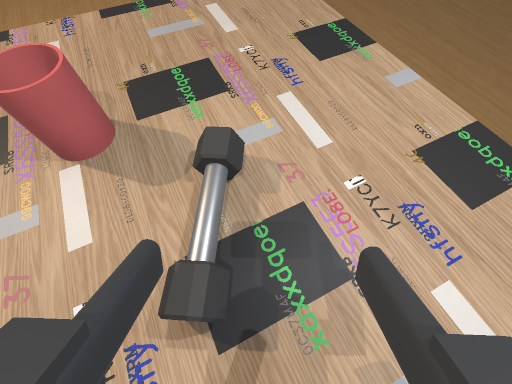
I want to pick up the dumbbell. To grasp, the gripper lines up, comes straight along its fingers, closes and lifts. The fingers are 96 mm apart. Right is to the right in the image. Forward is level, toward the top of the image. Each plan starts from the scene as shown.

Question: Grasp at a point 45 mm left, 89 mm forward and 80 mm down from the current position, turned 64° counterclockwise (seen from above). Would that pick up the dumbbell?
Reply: No

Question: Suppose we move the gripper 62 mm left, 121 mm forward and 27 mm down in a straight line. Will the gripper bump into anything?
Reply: No.

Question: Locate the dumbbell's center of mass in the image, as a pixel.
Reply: (209, 212)

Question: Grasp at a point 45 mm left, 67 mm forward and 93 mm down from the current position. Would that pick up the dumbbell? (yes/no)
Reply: yes

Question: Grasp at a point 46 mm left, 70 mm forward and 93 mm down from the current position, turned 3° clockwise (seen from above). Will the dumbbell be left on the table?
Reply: No

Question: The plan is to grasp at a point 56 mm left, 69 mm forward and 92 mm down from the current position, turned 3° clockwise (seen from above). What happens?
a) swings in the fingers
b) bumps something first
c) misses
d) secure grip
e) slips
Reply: d

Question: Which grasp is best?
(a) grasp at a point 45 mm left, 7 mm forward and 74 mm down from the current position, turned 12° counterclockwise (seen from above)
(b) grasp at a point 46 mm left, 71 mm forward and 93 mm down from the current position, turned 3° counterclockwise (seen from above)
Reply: (b)
